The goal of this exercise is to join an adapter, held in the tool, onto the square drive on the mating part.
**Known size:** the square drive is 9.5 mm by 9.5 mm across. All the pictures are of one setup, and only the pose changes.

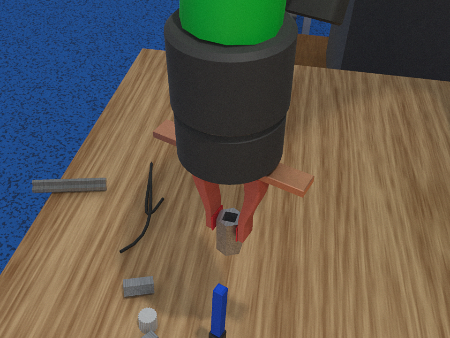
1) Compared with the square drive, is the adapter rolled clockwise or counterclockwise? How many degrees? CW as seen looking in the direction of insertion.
15° counterclockwise
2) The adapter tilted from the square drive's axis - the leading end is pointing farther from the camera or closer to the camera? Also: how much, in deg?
0°
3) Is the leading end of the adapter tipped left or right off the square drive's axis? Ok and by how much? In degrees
2° right
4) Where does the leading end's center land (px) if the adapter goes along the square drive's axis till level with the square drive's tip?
(226, 280)
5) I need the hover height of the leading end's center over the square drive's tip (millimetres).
41.3

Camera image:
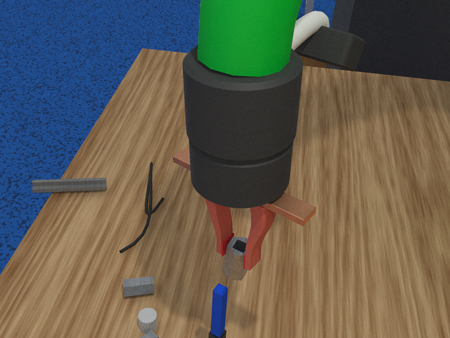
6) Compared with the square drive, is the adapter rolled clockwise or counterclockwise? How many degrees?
4° counterclockwise
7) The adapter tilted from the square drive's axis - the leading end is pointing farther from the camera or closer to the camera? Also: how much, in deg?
3° farther
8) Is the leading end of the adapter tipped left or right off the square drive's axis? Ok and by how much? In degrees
5° left
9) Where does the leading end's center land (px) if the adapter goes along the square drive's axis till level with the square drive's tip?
(233, 281)
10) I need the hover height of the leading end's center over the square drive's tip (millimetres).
12.5

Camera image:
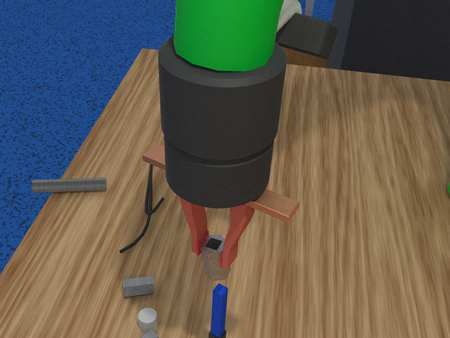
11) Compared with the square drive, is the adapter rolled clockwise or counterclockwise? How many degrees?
5° counterclockwise
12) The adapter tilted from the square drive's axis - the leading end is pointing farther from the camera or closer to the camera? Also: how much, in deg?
1° farther
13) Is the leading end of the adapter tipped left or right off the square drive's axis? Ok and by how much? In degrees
8° right
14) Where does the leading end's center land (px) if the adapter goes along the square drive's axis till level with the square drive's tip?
(216, 290)
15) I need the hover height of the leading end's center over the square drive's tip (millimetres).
24.2

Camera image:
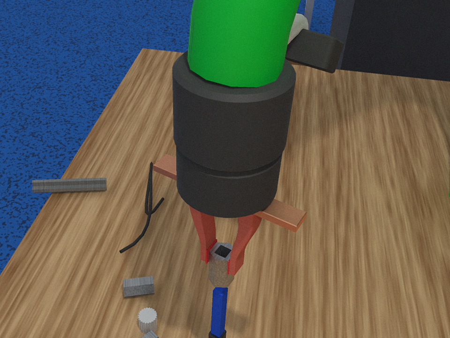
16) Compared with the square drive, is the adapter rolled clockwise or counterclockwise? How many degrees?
0°
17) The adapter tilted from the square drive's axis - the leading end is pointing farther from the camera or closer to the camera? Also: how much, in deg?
0°
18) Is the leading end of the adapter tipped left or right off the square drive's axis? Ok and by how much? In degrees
0°
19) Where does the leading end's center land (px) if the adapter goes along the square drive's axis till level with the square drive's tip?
(220, 288)
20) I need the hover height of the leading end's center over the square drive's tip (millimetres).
12.3

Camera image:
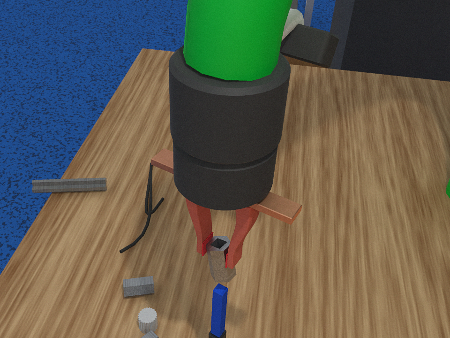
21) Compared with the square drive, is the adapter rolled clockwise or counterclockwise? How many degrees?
7° clockwise
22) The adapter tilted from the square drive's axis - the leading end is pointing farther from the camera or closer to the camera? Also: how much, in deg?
8° closer
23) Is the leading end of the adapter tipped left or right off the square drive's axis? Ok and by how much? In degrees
10° right
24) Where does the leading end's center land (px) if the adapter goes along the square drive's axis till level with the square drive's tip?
(222, 285)
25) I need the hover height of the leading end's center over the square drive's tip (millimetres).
13.2
